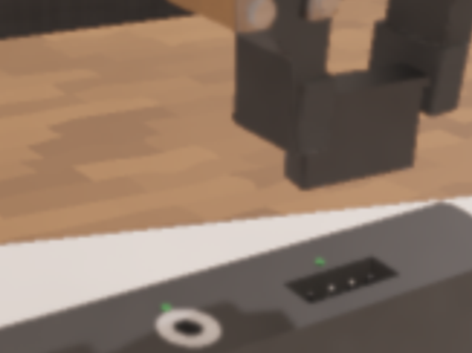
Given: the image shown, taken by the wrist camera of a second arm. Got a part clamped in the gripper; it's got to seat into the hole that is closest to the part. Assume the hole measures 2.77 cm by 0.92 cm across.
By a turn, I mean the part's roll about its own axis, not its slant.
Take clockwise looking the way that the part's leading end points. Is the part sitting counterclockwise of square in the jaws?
no
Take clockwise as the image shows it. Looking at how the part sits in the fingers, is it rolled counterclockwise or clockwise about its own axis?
clockwise
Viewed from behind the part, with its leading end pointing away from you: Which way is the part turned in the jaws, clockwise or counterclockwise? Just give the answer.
clockwise
